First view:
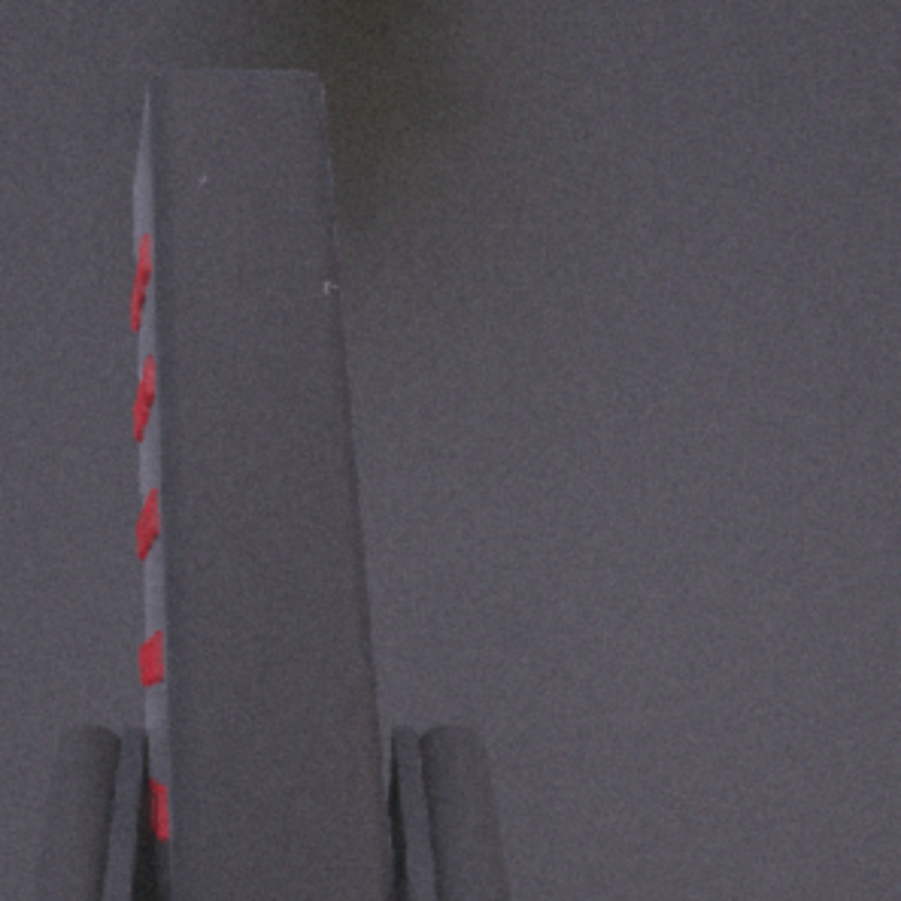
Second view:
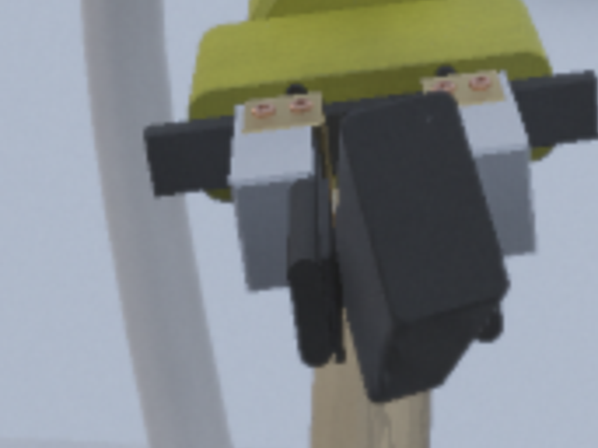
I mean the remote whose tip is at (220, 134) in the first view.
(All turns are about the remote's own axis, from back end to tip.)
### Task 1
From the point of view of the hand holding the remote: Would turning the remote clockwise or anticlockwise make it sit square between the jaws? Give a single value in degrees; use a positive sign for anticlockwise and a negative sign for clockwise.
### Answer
8
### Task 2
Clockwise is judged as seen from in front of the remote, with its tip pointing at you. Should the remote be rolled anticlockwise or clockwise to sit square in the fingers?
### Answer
clockwise
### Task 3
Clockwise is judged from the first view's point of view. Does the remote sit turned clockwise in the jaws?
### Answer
yes
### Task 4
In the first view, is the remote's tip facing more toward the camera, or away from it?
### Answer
away
